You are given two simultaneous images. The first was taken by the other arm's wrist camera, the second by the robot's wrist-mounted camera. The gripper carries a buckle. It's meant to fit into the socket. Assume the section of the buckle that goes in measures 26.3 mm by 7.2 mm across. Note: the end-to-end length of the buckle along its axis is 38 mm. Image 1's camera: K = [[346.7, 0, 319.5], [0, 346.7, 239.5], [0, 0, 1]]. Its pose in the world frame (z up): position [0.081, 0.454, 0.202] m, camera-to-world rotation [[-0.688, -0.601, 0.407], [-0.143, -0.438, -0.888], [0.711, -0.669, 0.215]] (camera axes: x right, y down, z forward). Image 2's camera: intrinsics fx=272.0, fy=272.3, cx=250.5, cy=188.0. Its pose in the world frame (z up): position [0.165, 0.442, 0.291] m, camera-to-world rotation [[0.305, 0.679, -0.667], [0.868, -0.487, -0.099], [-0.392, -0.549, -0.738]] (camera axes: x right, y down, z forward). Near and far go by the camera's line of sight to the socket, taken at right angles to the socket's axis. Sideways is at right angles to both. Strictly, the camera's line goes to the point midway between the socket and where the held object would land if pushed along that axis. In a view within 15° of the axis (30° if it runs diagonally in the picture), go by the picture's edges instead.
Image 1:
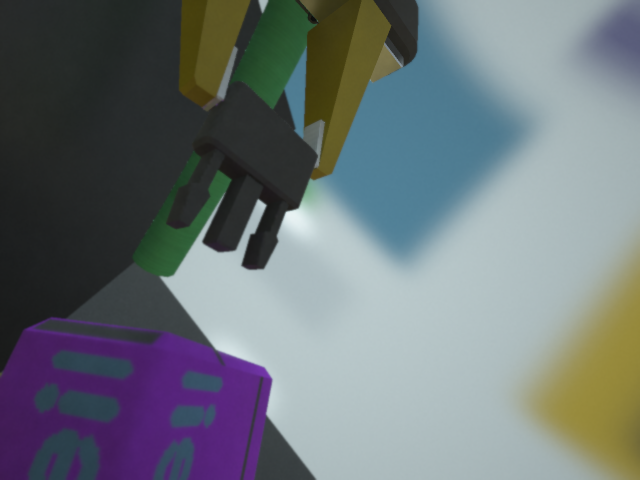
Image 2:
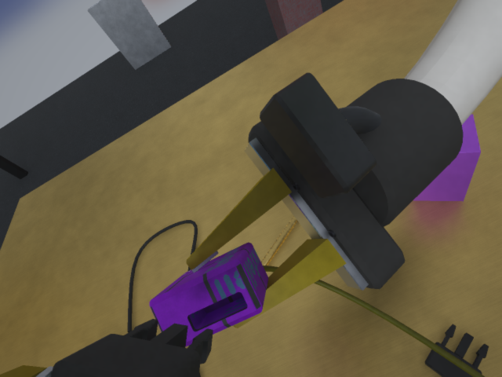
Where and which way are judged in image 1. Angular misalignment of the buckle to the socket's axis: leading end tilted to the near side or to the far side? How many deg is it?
4.6 deg to the far side
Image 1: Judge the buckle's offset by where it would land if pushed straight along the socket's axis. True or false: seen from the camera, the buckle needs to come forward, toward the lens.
True
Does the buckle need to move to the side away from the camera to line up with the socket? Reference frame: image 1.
No
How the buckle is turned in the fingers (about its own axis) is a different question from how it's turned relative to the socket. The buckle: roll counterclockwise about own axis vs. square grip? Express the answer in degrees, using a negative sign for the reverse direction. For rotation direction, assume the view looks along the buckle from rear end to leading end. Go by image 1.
-0.8
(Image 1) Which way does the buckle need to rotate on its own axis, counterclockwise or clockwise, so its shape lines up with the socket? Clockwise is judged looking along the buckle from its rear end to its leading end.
Counterclockwise
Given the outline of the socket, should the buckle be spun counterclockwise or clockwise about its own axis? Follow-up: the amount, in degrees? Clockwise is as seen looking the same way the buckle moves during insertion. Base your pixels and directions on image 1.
30.7 deg counterclockwise
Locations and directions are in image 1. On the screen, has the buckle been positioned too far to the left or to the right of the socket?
It has been positioned too far to the right.
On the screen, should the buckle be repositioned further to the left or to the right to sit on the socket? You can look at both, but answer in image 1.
It should be repositioned further to the left.
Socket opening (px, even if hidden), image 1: x=150, y=341
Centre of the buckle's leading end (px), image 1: x=217, y=247
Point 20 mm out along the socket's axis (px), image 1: x=182, y=246
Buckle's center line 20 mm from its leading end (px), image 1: x=249, y=177
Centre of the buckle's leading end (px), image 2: x=180, y=334
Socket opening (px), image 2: x=217, y=312
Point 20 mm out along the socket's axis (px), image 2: x=203, y=335
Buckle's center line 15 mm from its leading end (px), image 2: x=158, y=353
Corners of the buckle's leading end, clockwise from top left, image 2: x=151, y=318, x=213, y=329, x=210, y=351, x=149, y=339
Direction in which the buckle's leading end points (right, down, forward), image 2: [0.20, 0.15, 0.97]
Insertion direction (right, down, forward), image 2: [0.12, 0.02, 0.99]
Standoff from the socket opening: 0.0227 m
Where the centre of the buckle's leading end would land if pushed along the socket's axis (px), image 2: x=200, y=307
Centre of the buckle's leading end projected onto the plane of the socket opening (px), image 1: x=188, y=349
